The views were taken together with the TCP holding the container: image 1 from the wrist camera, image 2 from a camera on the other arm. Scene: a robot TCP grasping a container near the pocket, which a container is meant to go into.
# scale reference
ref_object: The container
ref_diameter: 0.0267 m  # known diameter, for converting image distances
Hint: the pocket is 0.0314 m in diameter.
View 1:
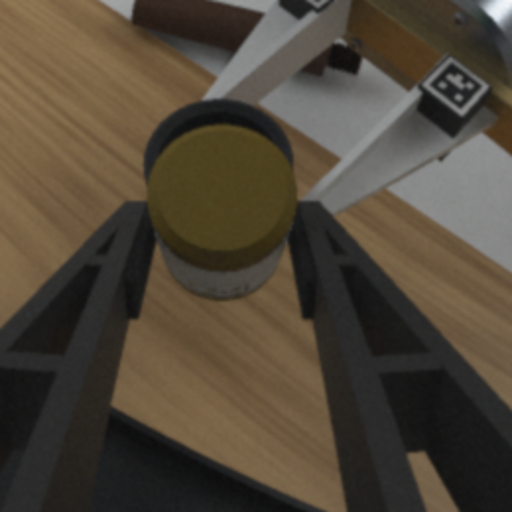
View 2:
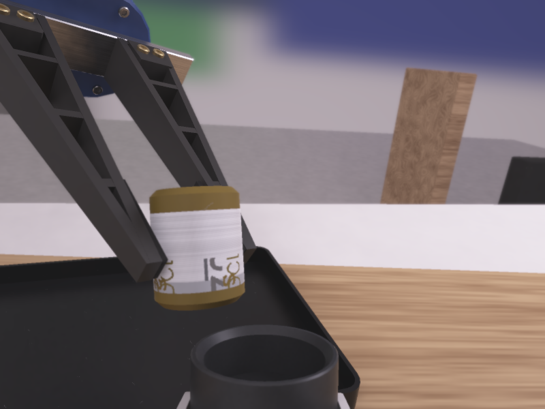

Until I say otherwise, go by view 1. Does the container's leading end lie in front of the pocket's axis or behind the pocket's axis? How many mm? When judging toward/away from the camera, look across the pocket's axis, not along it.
in front, 26 mm
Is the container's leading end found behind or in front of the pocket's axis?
in front
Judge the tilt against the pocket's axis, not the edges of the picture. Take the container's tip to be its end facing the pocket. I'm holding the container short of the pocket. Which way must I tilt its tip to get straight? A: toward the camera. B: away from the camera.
A
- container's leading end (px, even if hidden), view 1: [221, 244]
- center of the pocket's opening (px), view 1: [218, 159]
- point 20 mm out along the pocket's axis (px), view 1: [217, 115]
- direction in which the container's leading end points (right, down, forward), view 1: [-0.01, 0.47, 0.88]
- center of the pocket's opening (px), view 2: [264, 348]
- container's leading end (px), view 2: [200, 300]
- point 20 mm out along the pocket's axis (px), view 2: [265, 272]
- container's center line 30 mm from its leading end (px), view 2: [195, 201]
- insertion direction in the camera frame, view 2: [-0.01, 1.00, 0.04]
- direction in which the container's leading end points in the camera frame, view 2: [0.06, 1.00, -0.02]
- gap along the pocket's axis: 8 mm
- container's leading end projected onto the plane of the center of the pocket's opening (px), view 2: [200, 325]
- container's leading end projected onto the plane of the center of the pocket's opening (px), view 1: [222, 256]
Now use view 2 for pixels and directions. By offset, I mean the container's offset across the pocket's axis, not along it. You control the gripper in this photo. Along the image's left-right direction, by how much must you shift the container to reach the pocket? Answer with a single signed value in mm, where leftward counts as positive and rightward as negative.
-18 mm
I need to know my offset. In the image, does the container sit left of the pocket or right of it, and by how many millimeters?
Left of it, 18 mm
